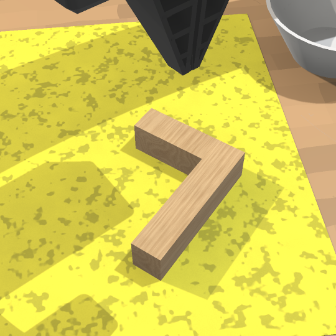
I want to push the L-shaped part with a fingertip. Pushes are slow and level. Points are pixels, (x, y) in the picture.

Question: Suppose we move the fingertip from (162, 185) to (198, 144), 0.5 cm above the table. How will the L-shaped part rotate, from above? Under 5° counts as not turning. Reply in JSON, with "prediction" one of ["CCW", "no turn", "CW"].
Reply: {"prediction": "CW"}
